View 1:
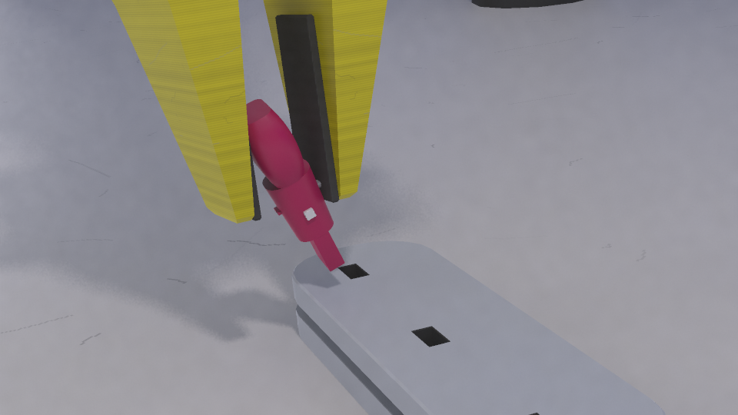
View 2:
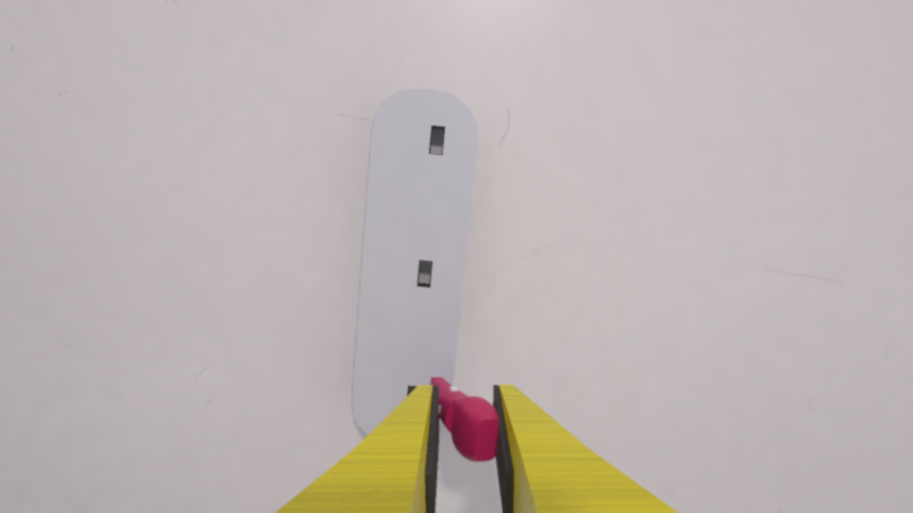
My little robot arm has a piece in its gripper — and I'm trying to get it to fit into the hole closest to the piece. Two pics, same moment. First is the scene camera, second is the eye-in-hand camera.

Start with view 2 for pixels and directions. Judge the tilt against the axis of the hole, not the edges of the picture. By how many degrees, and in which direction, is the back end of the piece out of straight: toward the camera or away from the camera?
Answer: 6°, toward the camera
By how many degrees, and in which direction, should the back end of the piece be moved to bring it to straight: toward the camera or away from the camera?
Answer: 6°, away from the camera
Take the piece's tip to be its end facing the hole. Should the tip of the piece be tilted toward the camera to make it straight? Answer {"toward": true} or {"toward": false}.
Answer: {"toward": true}
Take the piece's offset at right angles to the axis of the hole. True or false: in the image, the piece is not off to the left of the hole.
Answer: True
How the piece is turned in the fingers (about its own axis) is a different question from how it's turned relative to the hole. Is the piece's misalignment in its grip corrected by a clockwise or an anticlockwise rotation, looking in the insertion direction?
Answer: Anticlockwise
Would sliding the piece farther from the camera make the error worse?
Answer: No
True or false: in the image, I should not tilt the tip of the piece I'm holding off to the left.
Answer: True
